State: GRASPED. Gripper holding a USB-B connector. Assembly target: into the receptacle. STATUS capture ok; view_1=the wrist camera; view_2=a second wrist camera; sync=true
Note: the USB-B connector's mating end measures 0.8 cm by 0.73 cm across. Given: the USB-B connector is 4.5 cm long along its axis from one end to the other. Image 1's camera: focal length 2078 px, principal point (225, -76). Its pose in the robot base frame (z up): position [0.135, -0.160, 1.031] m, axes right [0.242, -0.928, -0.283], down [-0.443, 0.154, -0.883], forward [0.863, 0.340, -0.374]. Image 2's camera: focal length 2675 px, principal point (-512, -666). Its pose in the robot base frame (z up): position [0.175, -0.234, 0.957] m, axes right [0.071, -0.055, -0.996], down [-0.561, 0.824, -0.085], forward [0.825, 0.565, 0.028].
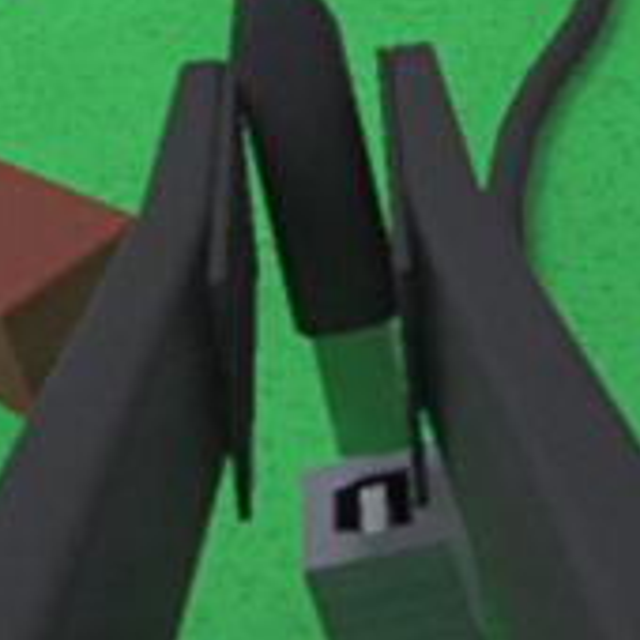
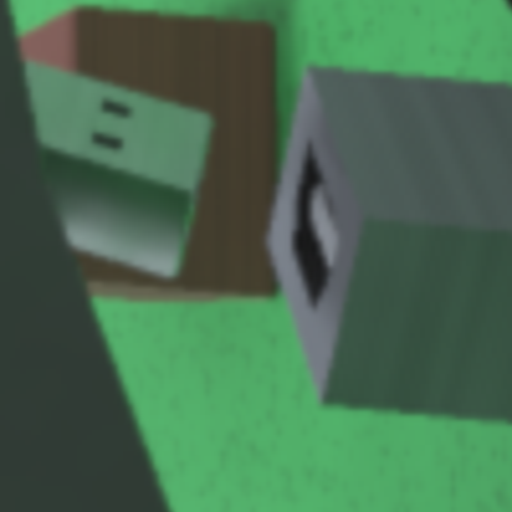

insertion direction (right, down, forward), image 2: [1.00, 0.09, -0.03]
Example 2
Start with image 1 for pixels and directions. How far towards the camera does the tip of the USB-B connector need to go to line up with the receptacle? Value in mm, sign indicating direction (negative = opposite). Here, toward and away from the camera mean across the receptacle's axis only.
-2.4
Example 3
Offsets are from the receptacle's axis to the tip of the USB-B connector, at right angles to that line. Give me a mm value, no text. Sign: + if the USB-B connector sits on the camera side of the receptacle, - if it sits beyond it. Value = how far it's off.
2.4
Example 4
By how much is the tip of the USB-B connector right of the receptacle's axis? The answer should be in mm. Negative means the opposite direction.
+2.5
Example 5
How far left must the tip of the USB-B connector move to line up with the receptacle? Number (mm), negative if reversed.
+2.5
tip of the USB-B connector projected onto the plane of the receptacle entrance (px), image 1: (401, 510)
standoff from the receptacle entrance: 8.2 mm
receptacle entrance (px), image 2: (313, 230)
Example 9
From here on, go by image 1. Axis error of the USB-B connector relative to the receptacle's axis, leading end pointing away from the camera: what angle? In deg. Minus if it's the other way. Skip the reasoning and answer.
-17.2
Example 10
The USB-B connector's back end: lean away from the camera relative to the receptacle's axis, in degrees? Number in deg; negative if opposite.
+17.2
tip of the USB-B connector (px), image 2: (193, 202)
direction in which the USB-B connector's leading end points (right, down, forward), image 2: [0.93, 0.22, -0.30]
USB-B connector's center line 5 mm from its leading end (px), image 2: (111, 177)
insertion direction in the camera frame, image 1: [0.28, 0.88, 0.37]
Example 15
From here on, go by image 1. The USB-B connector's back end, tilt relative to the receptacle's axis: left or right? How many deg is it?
4.7 degrees right
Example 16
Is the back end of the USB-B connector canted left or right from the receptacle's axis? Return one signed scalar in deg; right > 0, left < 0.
+4.7
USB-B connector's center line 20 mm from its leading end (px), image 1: (330, 233)
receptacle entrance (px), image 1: (371, 503)
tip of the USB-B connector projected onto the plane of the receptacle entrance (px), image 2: (329, 215)
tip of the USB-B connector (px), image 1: (379, 441)
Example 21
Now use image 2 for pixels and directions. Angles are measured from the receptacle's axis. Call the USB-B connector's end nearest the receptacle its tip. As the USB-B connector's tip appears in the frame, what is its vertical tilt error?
Tip tilted down
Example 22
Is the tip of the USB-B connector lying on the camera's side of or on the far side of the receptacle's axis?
camera's side
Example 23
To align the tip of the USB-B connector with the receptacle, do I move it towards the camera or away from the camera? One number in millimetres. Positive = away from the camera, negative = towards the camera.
+3.3
